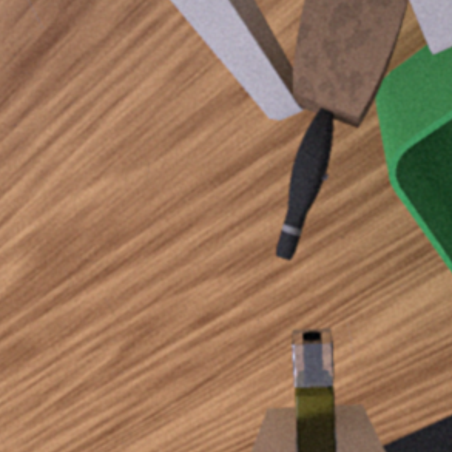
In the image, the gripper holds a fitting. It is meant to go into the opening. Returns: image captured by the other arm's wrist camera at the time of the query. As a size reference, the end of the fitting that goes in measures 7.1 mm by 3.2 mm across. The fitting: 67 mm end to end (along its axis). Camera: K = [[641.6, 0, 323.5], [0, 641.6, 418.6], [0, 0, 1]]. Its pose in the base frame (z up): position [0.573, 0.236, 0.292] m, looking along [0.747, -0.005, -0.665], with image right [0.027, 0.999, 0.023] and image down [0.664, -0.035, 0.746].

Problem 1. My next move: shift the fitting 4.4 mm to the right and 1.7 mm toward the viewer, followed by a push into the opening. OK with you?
No. Tilt the fitting's back end 20.3° to the left and 3.0° toward the viewer, pivoting on its tip. Roll it 4.8° anticlockwise, as seen from its back end. Then make that move, and guide it straight in.
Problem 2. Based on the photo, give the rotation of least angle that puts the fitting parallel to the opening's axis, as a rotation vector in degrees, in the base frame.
[-9, 4, 18]
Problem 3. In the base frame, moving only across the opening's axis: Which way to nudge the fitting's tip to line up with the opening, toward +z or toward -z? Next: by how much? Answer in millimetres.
1.4 mm +z
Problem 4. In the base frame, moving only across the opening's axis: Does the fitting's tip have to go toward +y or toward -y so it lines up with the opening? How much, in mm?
4.5 mm +y
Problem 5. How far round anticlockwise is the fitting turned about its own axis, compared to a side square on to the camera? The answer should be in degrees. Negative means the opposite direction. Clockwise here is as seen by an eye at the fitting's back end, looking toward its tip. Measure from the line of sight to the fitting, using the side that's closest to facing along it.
-4.6
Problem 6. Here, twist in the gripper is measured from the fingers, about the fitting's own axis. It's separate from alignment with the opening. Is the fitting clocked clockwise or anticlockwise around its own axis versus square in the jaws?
Anticlockwise
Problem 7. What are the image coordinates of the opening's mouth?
x=312, y=336
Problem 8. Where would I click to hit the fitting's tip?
x=283, y=257
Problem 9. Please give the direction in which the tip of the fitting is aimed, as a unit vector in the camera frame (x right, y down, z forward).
[-0.31, 0.90, 0.30]
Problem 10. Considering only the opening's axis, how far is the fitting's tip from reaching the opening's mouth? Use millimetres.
14.2 mm
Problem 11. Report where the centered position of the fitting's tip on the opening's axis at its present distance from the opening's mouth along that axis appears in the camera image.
x=308, y=257
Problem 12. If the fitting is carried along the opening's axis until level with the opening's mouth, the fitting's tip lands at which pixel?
x=288, y=334
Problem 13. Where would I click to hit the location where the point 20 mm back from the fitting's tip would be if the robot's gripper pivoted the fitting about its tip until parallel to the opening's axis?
x=276, y=135
